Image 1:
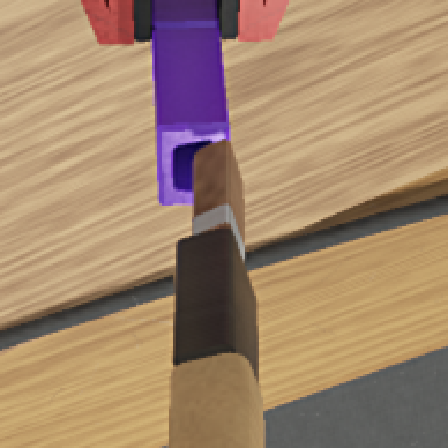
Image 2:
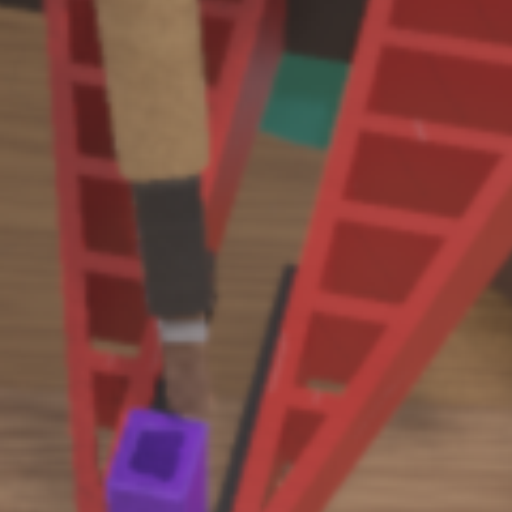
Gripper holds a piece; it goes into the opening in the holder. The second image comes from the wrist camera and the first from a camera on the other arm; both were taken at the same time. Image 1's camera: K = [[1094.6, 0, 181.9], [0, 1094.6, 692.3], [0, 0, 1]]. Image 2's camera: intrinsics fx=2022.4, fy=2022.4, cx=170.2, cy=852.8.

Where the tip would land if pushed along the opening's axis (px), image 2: (190, 426)
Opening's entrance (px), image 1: (193, 168)
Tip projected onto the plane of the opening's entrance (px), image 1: (215, 136)
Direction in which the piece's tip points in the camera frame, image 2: [0.08, 0.45, 0.89]
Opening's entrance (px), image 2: (157, 451)
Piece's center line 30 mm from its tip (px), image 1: (217, 433)
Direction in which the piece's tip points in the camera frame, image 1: [0.02, -0.88, 0.47]
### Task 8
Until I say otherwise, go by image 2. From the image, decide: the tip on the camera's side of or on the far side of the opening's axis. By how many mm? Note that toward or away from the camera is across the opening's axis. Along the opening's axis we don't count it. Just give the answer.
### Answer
Far side, 2 mm
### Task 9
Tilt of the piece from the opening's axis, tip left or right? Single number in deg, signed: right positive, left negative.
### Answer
4
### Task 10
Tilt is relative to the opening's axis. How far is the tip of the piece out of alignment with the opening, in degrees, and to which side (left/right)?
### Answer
4 degrees, right
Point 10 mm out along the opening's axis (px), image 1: (198, 243)
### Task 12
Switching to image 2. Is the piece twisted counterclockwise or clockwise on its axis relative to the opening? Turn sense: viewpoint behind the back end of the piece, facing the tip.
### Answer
Counterclockwise
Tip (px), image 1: (218, 162)
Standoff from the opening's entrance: 4 mm
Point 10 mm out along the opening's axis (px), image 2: (153, 365)
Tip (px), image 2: (190, 396)
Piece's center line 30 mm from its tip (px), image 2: (156, 90)
